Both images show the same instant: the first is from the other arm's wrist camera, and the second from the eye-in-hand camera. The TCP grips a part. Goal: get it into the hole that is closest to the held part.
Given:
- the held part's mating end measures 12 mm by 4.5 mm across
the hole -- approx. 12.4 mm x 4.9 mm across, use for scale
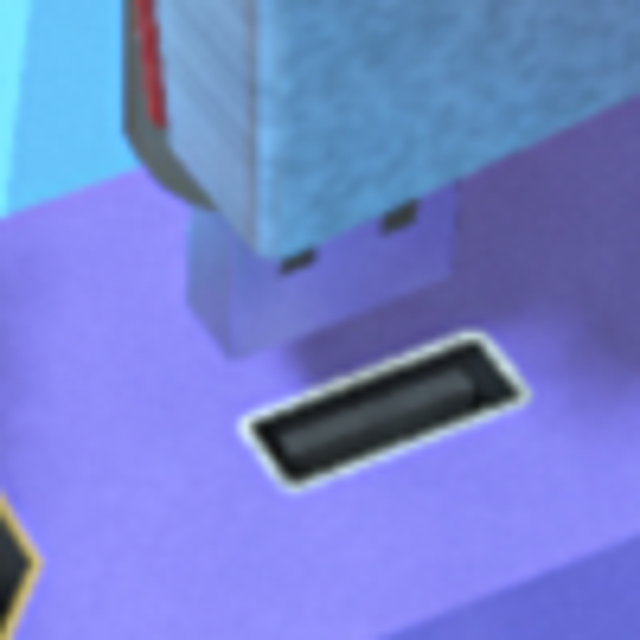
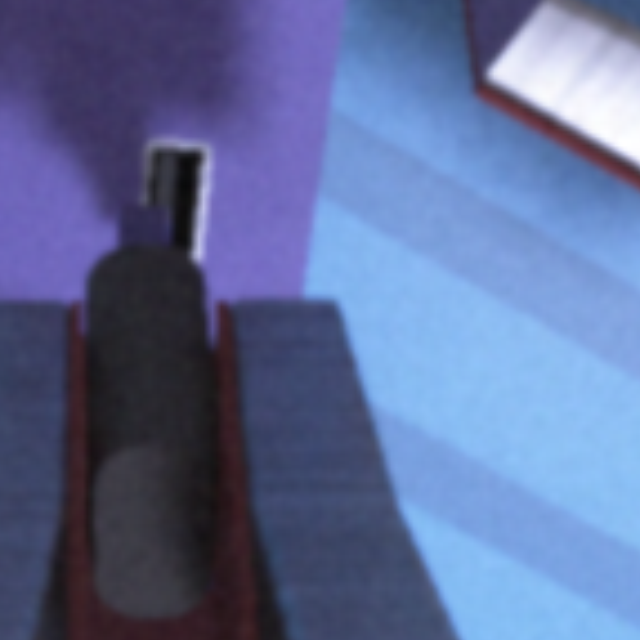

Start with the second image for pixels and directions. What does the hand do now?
Swing the part's back end 5° left and 3° away from the camera, pivoting on its leading end. Twist it 4° clockwise, as seen from its back end. Move the part 2.1 mm right and 2.1 mm towards the camera. Then slide it straight in.
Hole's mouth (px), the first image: (384,411)
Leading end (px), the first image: (319,291)
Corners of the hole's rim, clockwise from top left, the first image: (244,424), (476,336), (525,398), (290,488)
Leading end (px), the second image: (141,262)
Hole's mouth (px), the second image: (173,205)
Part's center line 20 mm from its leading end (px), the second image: (147,390)
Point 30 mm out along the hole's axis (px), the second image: (148,404)
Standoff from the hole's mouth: 6.8 mm
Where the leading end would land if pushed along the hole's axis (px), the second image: (147,221)
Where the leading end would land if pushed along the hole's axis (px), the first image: (326,397)
